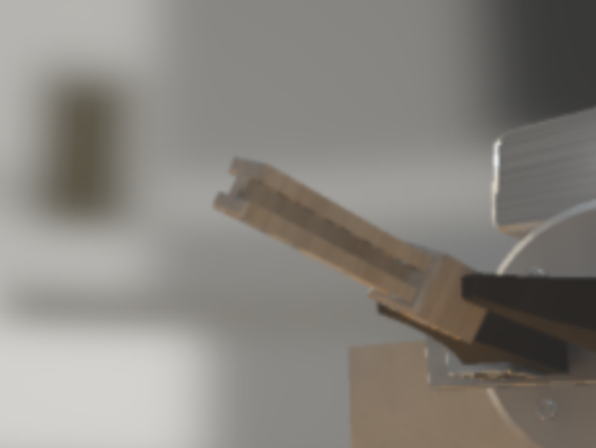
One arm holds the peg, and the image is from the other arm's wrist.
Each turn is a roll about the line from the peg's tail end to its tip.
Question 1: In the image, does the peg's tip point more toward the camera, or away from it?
Toward
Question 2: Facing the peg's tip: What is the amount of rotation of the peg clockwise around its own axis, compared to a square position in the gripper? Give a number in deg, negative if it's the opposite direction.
26
